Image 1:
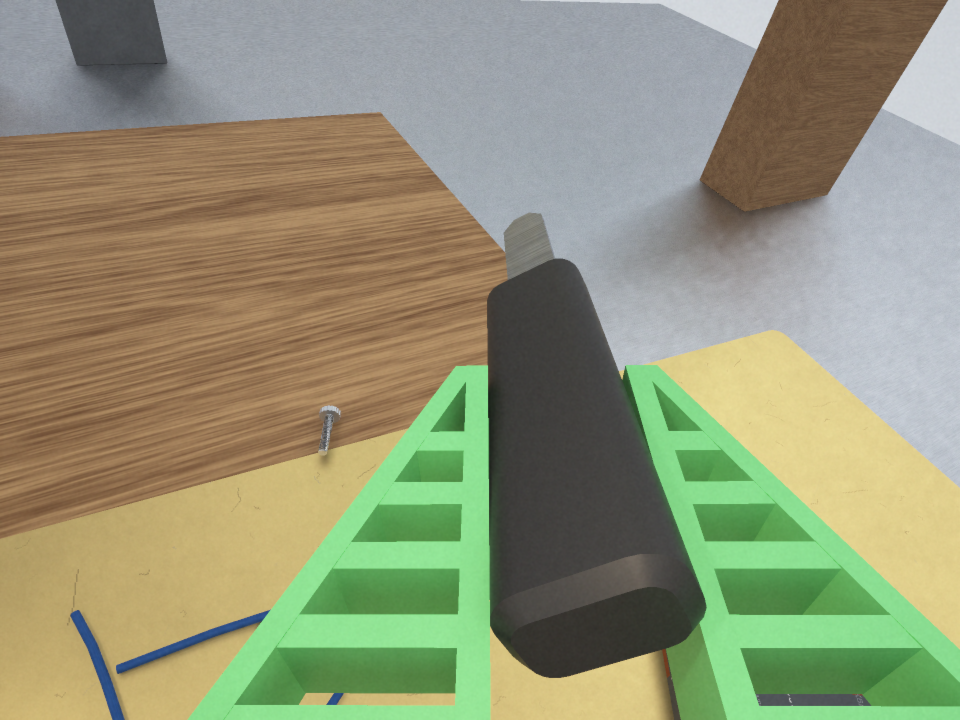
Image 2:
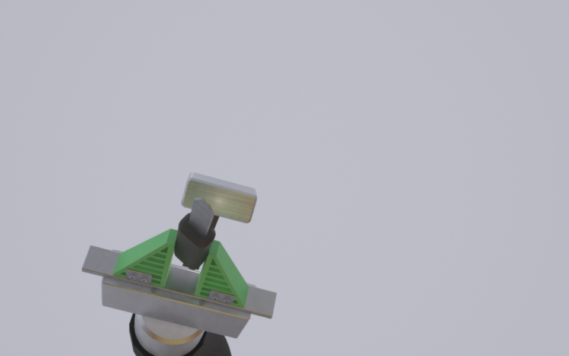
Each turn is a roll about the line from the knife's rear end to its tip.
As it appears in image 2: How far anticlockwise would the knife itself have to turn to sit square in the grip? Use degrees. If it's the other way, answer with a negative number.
27
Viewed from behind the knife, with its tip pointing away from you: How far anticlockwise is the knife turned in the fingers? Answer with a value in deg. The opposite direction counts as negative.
27
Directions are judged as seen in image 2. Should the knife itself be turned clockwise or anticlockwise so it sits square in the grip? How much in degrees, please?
27 degrees anticlockwise
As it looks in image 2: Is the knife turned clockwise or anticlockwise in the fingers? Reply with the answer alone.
Clockwise
